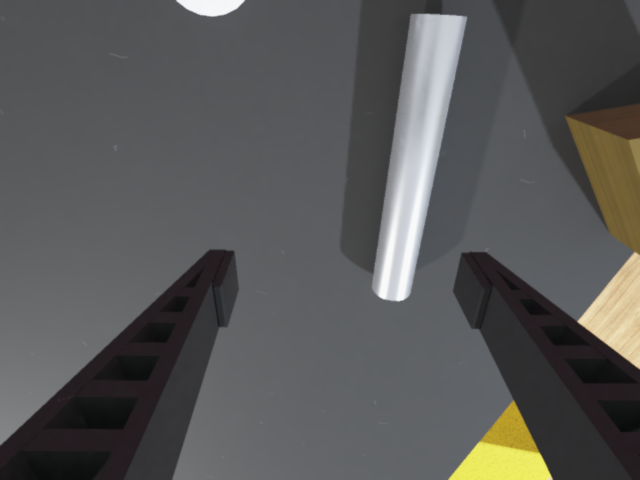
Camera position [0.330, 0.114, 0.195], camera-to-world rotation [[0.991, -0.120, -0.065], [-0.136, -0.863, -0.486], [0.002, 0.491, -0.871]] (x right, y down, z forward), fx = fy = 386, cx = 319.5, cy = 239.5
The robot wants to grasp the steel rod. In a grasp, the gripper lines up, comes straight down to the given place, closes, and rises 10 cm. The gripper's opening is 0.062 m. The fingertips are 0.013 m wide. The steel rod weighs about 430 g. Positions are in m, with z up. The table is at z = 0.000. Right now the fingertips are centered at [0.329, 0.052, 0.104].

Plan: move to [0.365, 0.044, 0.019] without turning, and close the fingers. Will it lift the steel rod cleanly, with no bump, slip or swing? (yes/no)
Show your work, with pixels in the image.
Open fingertips: [347, 176] and [477, 177]
Their height above the table: 0.019 m
Way in: clear.
The fingers overlap it by 0.003 m from their tips.
They meet a corner or a slope.
That's too steep for friction to hold.
Answer: no

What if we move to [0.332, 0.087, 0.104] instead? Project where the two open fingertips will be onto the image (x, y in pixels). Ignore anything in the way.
[211, 148] and [471, 151]

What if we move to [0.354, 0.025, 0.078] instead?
[333, 282] and [499, 283]

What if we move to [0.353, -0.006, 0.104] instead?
[341, 398] and [517, 399]
